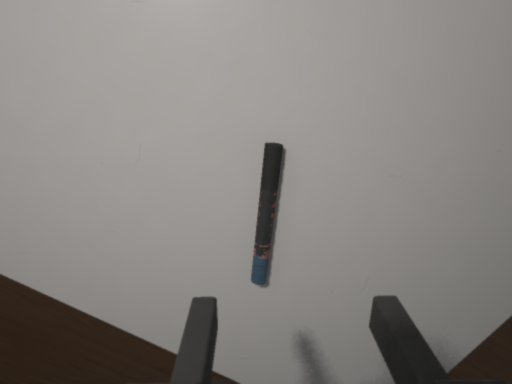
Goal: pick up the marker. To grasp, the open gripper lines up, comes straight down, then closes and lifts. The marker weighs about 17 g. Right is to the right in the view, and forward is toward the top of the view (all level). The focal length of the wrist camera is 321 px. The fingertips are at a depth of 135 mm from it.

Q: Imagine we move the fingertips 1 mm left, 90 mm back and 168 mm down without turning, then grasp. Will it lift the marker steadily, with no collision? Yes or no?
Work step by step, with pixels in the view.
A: Open fingertips: [237, 268] and [300, 268]
Their height above the table: 6 mm
Way in: clear.
The fingers overlap it by 10 mm from their tips.
Width at the pads: 15 mm
Once gripped, the pads press on it head-on.
Weight: about 17 g
Center of mass: [265, 217], 58 mm horizontally from the middle of where it's gripped
The pads can hold that.
Answer: Yes

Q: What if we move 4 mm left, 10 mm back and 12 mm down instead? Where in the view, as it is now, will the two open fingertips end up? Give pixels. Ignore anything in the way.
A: [212, 312] and [350, 311]

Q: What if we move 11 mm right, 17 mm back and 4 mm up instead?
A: [244, 351] and [393, 349]

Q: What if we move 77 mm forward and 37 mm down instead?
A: [218, 113] and [362, 114]
